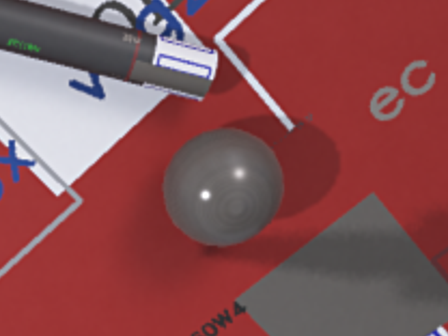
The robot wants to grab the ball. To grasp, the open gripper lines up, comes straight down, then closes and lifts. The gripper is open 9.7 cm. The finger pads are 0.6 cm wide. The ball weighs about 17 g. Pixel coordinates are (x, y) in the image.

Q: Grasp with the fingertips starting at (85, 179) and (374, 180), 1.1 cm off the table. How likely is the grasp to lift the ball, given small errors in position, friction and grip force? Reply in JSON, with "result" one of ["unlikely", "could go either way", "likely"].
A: {"result": "likely"}
